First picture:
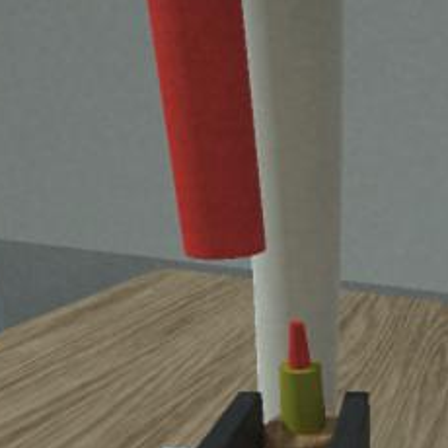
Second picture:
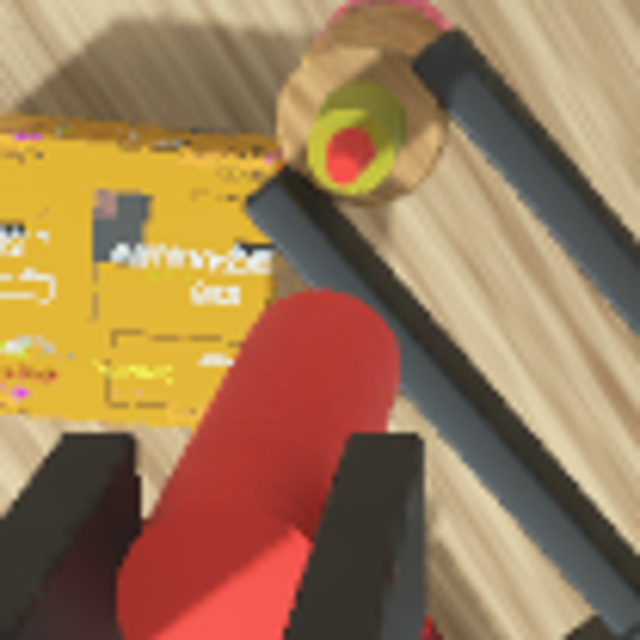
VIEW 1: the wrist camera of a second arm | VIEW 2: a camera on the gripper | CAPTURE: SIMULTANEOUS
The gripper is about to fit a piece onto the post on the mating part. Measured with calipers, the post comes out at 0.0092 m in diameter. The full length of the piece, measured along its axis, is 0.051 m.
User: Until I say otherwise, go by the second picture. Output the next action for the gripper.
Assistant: Shift the piece 0.0009 m to the right and 0.0138 m toward the top of the picture. Then push it straight on.
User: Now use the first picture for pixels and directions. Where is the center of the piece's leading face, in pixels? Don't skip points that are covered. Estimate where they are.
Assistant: (226, 251)
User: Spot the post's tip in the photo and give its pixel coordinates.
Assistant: (296, 323)
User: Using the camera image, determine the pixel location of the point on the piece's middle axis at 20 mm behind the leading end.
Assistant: (210, 125)
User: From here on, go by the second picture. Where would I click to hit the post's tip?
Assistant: (342, 170)
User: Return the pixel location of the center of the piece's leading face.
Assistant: (321, 364)
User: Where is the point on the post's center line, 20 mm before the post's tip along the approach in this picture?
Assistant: (320, 219)
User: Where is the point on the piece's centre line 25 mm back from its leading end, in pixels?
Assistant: (282, 463)
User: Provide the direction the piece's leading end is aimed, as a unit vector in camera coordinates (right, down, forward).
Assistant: [-0.02, -0.31, 0.95]
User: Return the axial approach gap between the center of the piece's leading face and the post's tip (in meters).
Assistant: 0.0159 m
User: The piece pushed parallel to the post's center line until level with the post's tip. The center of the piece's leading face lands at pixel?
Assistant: (338, 314)
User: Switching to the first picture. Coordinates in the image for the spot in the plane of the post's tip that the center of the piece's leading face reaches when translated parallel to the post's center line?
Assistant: (235, 340)
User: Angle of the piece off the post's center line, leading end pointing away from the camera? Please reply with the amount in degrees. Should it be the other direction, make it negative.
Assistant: -0.8
